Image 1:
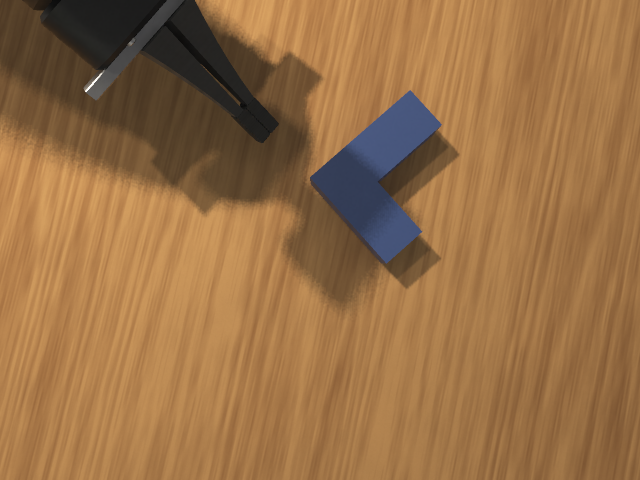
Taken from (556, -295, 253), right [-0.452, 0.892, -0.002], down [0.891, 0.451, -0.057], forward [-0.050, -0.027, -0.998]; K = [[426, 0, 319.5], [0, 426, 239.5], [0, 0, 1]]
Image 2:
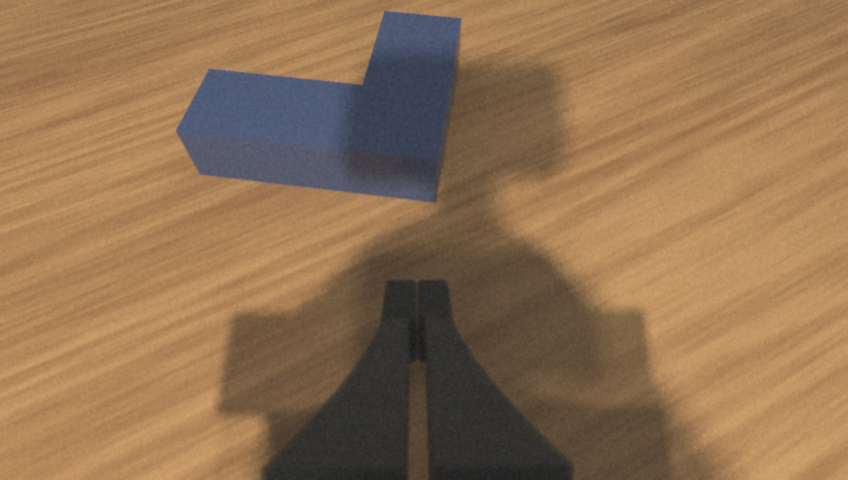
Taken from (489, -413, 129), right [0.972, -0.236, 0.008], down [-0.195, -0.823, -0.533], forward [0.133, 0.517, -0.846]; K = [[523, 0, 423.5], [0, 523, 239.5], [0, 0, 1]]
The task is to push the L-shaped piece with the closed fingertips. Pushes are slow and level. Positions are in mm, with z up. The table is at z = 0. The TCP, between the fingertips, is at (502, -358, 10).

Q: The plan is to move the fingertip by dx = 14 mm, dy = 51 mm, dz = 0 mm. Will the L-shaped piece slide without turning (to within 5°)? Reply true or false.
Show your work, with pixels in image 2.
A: The push goes from (416, 299) to (422, 142).
In image 2, it goes mostly up.
The center of mass is at (354, 113).
The push's line passes right of the center of mass.
Pushing up, right of the center of mass, turns it counterclockwise.
Answer: false

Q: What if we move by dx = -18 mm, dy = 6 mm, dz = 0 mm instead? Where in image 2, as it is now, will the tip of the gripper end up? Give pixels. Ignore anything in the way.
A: (343, 294)
